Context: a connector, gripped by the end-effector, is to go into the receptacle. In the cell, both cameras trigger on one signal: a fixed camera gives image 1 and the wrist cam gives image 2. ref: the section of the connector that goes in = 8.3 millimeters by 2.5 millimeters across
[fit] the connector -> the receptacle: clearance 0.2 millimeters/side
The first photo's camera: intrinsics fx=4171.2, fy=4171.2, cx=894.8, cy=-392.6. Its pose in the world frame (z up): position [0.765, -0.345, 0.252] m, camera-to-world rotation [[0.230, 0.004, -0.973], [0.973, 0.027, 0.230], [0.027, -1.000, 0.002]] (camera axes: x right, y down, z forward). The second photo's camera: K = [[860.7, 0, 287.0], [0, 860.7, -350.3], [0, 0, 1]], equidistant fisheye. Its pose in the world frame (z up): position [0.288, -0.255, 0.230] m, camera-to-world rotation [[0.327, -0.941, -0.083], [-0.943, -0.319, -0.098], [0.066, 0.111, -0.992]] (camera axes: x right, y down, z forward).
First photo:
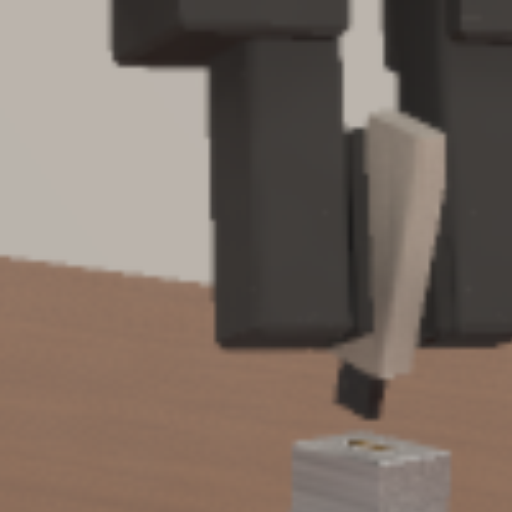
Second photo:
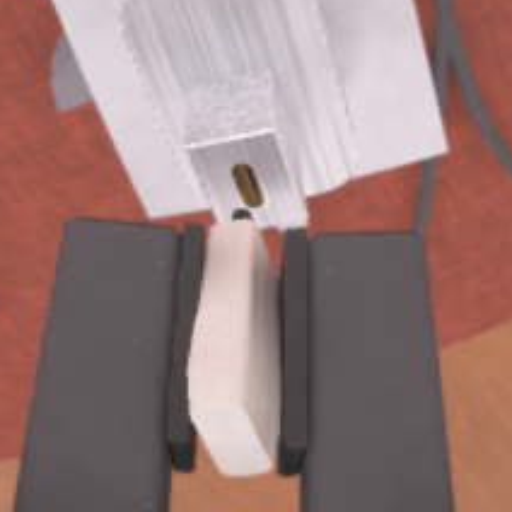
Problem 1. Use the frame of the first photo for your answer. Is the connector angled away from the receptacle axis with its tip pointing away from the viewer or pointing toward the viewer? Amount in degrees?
9° away
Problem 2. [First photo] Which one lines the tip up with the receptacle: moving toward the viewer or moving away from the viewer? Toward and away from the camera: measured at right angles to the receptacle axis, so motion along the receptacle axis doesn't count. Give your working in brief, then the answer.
The first photo: tip at (356, 410), receptacle at (371, 446)
The second photo: tip at (248, 231), receptacle at (248, 186)
Let g be the gap along the axis, d the offset away from the first photo's camera, and s the offset to the right in the first photo
s ≈ -2.1 mm
In the first photo it looks 4.7 mm out along the axis: 0.98 g + 0.2 d = 4.7
In the second photo it looks 6.4 mm out along the axis: 0.67 g + 0.67 d - 0.33 s = 6.4
Solving: g = 3.8 mm, d = 4.7 mm
Answer: toward
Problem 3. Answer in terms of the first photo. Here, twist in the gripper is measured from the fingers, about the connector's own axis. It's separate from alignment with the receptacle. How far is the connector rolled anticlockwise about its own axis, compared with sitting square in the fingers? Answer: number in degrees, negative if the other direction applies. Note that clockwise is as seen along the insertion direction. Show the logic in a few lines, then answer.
Across its tip, its midline runs from (349, 411) to (363, 409)
Square in the fingers, that would run from (347, 410) to (365, 410)
So it's rolled about 19° anticlockwise
Answer: 19
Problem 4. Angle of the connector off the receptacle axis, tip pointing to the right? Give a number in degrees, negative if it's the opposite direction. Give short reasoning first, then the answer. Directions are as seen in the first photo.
Tip at (356, 410)
30 mm back along its center line: (394, 196)
If it were straight, that would be at (362, 186)
The difference has a component of 32.5 px to the right
At about 7.56 px/mm, that's 32.5 / 7.56 = 4.3 mm
Its back end leans asin(4.3 / 30) = 8° that way, so its tip points to the left
Answer: -8
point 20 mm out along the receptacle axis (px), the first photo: (375, 295)
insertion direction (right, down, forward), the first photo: [-0.03, 1.00, 0.00]
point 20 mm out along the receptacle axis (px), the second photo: (253, 293)
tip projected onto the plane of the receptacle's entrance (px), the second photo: (247, 212)
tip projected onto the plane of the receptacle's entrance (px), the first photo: (355, 439)
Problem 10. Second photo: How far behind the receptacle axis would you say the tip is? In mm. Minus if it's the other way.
5.2
